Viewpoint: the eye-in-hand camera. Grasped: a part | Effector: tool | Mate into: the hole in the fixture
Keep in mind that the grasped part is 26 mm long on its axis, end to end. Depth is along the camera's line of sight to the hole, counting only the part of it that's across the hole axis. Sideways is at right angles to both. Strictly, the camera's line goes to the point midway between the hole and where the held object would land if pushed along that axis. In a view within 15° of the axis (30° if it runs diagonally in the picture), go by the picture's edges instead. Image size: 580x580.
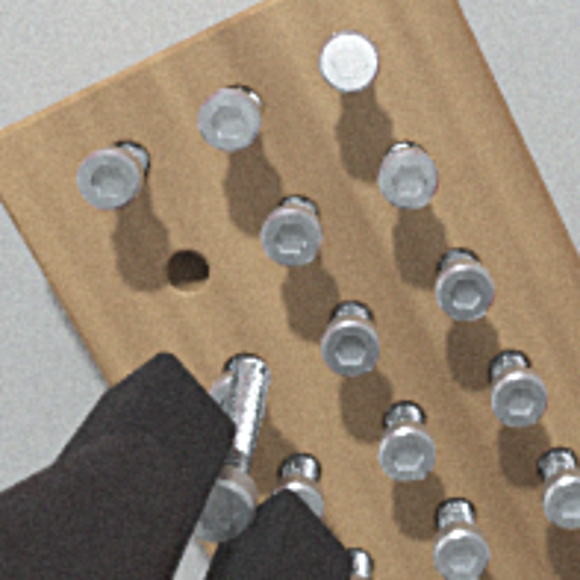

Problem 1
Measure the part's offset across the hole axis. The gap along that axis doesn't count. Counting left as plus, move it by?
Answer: 10.4 mm
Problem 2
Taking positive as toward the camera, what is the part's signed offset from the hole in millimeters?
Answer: -4.5 mm
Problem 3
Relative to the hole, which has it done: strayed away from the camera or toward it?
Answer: away
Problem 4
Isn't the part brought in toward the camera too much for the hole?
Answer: No
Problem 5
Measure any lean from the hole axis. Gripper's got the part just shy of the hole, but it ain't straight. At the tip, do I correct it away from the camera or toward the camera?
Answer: Away
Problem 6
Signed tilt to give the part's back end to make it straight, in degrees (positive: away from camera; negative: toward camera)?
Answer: -7°
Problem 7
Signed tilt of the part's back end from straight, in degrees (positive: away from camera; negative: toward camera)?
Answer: +7°
